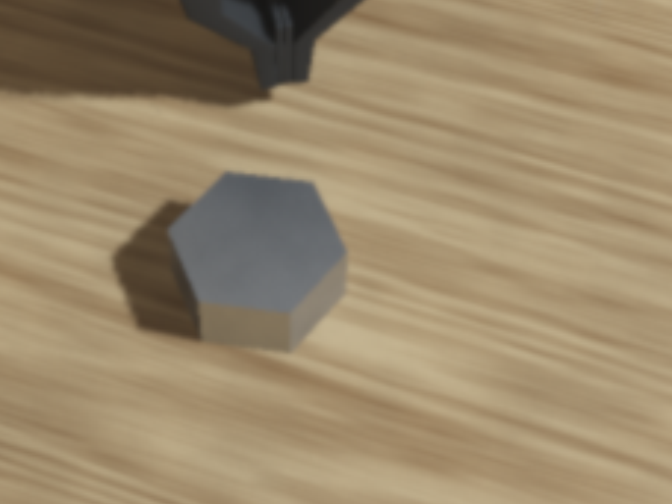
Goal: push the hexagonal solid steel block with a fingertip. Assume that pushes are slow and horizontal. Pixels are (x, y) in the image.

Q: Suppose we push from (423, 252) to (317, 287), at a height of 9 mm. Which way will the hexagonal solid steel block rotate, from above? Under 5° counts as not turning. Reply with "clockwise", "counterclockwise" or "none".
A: clockwise
